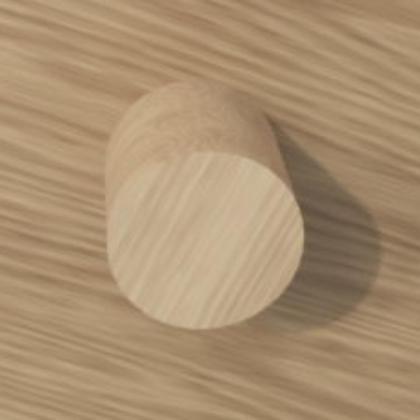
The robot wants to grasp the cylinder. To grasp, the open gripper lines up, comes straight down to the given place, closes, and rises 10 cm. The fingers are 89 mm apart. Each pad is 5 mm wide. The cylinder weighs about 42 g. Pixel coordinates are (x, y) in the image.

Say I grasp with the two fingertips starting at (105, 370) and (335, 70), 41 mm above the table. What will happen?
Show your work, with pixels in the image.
Way in: clear.
The fingers overlap it by 6 mm from their tips.
Width at the pads: 43 mm
Once gripped, the pads press on it head-on.
Weight: about 42 g
Center of mass: (197, 201), 1 mm horizontally from the middle of where it's gripped
The pads can hold that.
Answer: It's held firmly, and lifts cleanly.
